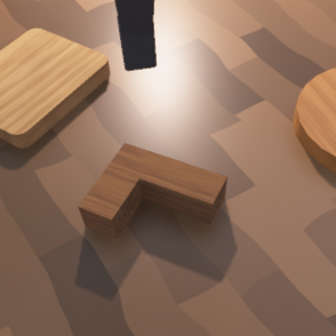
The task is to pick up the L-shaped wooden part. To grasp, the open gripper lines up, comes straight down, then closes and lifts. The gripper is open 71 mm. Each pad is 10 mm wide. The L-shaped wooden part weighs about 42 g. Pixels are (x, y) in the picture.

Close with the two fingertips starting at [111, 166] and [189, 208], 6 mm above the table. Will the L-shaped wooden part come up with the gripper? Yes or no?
No
